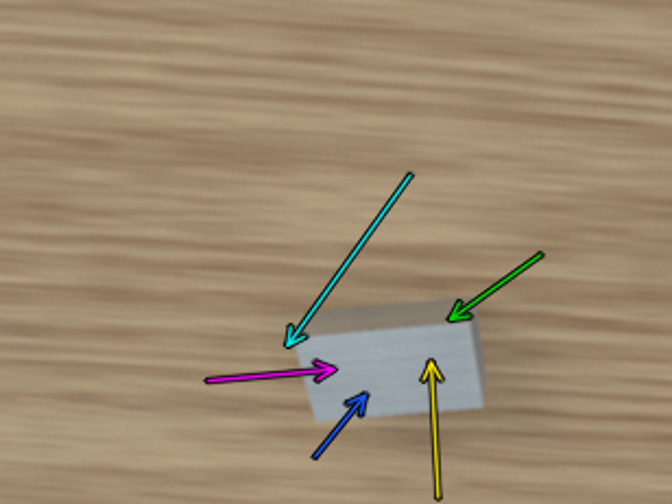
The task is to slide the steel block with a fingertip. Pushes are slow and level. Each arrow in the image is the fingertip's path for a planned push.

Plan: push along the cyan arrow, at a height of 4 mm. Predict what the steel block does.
It slides, and turns counterclockwise by about 25° (seen from above).

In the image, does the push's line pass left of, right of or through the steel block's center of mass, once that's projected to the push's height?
Left of it

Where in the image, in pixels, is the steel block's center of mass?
(394, 358)

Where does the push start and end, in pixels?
From (410, 175) to (287, 345)
